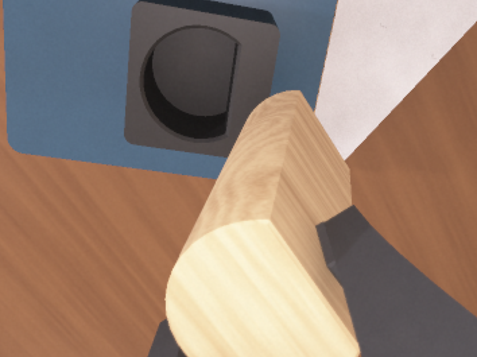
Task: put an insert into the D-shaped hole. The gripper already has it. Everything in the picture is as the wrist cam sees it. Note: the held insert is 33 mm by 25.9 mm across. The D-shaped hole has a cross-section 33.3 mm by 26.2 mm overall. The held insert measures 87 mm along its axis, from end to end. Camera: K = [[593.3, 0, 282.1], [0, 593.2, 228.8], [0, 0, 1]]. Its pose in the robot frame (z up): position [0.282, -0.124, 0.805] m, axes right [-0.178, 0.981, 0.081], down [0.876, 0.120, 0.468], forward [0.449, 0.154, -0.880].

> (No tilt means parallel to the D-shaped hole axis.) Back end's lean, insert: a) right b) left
b
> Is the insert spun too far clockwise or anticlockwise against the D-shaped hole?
anticlockwise
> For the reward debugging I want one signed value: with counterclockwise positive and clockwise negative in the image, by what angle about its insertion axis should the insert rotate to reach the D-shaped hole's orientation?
-43°
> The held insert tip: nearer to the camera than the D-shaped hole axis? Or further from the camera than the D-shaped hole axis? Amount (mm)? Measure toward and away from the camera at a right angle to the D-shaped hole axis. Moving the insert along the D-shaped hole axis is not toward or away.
further, 15.9 mm
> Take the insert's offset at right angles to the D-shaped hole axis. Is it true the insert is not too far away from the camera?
No
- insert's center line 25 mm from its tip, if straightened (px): [307, 180]
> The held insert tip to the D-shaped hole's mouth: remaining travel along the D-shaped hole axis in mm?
Unclear when looking along the axis: probably 5 to 25 mm. A look from the side would help.
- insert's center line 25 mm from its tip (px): [292, 177]
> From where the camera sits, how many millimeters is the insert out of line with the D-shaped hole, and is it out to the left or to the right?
26.8 mm, to the right
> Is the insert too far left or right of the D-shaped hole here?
right
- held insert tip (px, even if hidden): [297, 146]
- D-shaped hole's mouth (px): [199, 86]
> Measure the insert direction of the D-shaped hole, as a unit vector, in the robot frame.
[0.00, 0.00, -1.00]
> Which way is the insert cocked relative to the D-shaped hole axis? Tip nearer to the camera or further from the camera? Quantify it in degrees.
further, 3°
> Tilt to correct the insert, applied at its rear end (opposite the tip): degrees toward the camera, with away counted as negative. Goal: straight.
-3°
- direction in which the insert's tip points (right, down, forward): [0.08, -0.43, 0.90]
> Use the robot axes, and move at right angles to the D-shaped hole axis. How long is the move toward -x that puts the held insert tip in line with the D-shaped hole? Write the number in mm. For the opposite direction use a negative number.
8.8
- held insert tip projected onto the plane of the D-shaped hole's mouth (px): [292, 129]
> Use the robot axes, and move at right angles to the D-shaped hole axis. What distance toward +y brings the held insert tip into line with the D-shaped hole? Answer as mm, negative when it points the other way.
-29.9
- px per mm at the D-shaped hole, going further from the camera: 3.4
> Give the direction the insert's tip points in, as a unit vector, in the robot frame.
[0.01, 0.16, -0.99]
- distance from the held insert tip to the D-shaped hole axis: 31.2 mm
